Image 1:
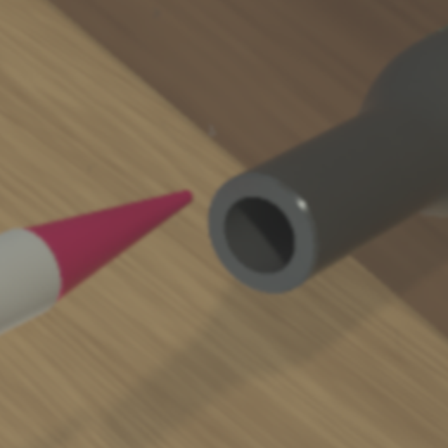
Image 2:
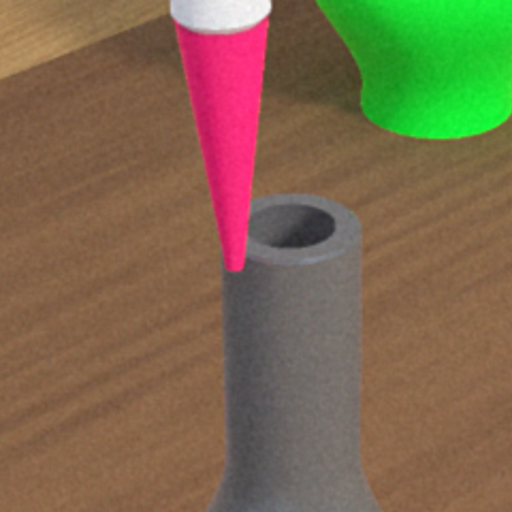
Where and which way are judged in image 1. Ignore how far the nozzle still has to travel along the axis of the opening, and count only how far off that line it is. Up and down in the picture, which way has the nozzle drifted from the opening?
Up
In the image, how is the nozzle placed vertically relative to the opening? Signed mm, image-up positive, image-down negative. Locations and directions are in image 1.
+8.5 mm
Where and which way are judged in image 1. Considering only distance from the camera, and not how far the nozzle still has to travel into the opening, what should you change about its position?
Move it closer to the camera
